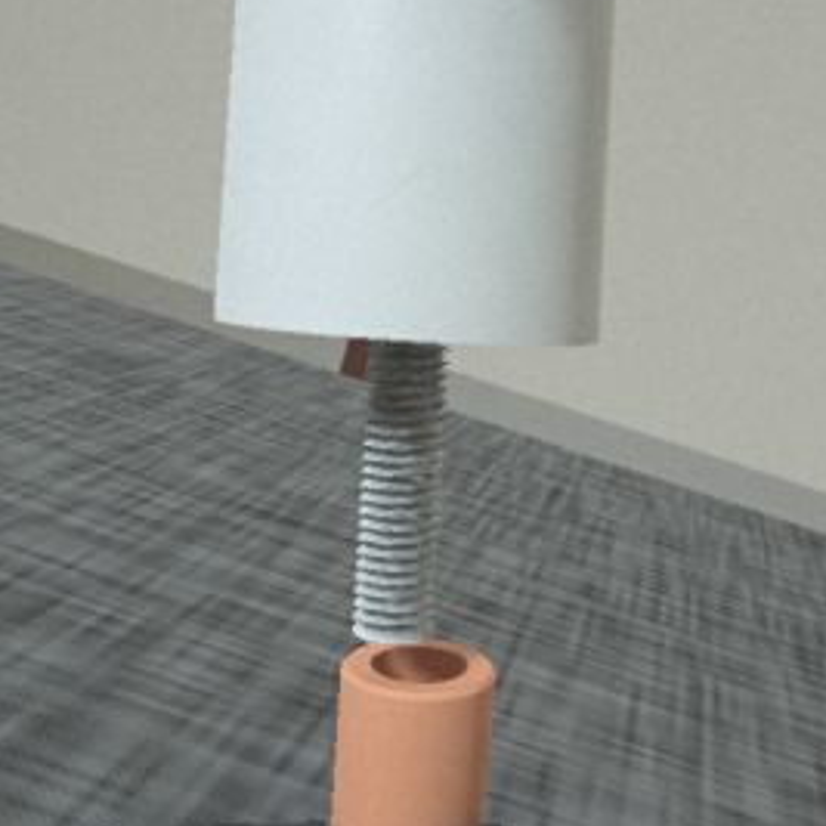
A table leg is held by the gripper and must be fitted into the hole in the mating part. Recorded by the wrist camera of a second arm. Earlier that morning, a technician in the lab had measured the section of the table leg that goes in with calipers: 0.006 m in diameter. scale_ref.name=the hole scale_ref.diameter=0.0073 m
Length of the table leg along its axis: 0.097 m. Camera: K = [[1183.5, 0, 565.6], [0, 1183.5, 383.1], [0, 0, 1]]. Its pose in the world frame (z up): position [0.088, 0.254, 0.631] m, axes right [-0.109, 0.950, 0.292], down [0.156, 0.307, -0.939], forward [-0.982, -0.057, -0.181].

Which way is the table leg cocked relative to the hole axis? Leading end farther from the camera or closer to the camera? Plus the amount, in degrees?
3° closer

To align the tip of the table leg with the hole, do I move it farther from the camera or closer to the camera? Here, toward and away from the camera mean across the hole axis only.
farther

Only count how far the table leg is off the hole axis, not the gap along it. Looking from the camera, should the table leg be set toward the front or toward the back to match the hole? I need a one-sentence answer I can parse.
It should be set toward the back.

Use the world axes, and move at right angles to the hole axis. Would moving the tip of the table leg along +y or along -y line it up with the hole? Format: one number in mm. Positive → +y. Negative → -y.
1.6

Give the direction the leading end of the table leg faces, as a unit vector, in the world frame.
[0.08, 0.23, -0.97]

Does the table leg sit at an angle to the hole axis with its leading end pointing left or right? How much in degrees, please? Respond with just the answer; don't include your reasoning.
1° right

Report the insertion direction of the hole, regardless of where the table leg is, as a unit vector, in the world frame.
[0.03, 0.21, -0.98]

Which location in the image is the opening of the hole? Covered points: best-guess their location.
(419, 663)

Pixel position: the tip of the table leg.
(393, 633)

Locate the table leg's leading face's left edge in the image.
(352, 632)

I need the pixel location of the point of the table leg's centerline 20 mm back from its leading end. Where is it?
(409, 358)

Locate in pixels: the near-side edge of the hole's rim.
(418, 683)

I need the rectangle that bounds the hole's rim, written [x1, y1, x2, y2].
[370, 646, 468, 683]

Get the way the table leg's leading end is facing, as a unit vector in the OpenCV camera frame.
[-0.07, 0.99, 0.09]

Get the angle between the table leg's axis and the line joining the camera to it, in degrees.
73

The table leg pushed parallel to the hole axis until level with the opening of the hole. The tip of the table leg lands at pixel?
(390, 672)
